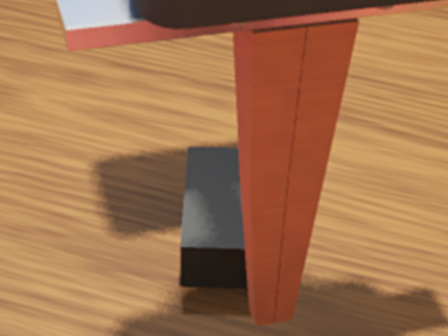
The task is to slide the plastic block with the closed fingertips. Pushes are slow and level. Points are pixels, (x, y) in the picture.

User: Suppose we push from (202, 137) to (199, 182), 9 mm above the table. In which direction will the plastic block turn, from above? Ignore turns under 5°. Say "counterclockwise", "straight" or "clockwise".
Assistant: counterclockwise
